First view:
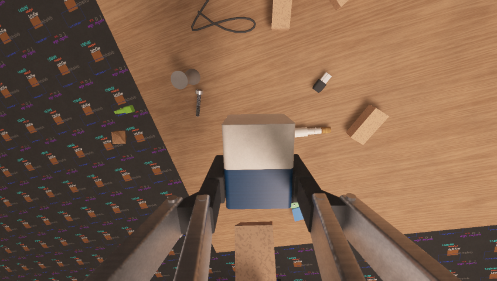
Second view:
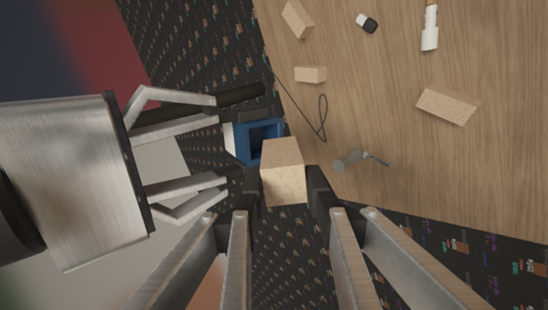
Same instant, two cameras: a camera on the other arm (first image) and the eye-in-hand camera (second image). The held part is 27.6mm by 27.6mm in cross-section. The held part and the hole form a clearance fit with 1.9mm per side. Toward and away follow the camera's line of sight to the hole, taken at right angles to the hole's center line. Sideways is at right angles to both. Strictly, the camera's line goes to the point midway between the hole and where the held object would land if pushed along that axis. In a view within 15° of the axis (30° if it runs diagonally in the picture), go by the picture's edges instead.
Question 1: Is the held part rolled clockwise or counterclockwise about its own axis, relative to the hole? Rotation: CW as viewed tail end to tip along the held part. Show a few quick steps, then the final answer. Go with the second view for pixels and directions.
Across its tip, its midline runs from (265,154) to (296,150)
Matched to the hole, that would run from (265,153) to (296,152)
So it's rolled about 6° counterclockwise
=> Counterclockwise
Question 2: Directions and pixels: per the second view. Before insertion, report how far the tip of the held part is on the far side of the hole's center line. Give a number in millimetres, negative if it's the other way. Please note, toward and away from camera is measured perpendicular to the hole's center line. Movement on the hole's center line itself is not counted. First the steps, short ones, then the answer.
The second view: tip at (280,152), hole at (265,142)
The first view: tip at (254,223), hole at (257,192)
Let g be the gap along the axis, d the offset away from the second view's camera, and s the offset downward in the second view
s ≈ 1.8 mm
In the second view it looks 16.6 mm out along the axis: 0.57 g + 0.82 d - 0.01 s = 16.6
In the first view it looks 23.9 mm out along the axis: 0.87 g - 0.39 d + 0.3 s = 23.9
Solving: g = 27.4 mm, d = 1.2 mm
=> 1.2
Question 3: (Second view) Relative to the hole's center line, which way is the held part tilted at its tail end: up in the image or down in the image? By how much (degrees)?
Down, 17°
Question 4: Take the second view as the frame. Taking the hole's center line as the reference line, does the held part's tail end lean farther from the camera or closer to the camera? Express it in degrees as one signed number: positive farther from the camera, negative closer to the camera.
-28
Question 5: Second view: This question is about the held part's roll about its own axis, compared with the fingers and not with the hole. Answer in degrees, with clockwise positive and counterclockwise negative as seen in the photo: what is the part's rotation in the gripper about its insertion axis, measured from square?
-6°
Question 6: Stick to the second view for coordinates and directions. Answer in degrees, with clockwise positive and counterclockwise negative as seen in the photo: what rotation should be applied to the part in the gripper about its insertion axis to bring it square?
+6°
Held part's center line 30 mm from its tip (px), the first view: (256,265)
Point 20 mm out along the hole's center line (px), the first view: (257,215)
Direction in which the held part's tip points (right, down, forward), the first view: [-0.03, -0.96, 0.28]
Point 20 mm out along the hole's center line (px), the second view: (276,148)
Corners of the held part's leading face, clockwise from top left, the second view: (263,140), (294,135), (297,164), (267,168)
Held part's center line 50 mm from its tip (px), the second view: (283,177)
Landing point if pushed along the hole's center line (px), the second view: (265,144)
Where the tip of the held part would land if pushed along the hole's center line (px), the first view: (254,192)
